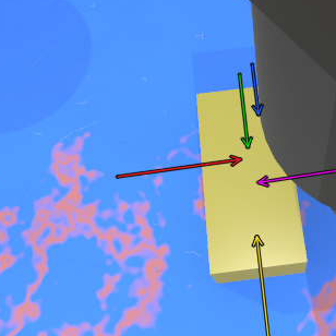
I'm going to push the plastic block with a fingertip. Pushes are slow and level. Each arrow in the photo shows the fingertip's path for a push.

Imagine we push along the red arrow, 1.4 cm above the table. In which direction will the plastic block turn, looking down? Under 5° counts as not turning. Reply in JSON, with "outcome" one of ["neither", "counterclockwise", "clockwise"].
{"outcome": "clockwise"}
